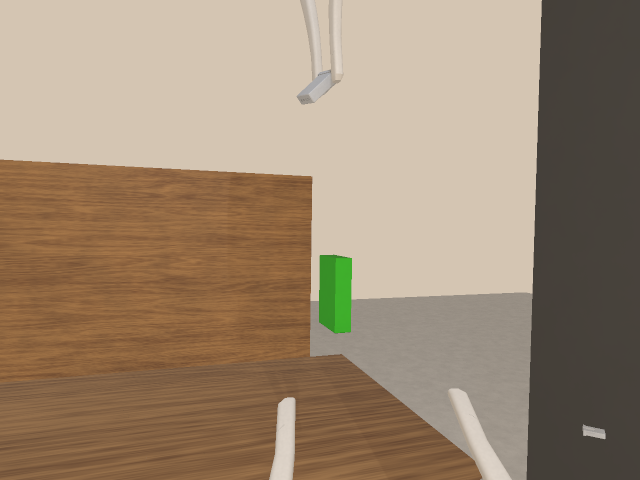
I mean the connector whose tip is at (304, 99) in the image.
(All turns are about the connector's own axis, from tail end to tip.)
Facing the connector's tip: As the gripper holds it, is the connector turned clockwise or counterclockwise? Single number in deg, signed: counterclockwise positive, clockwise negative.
-13
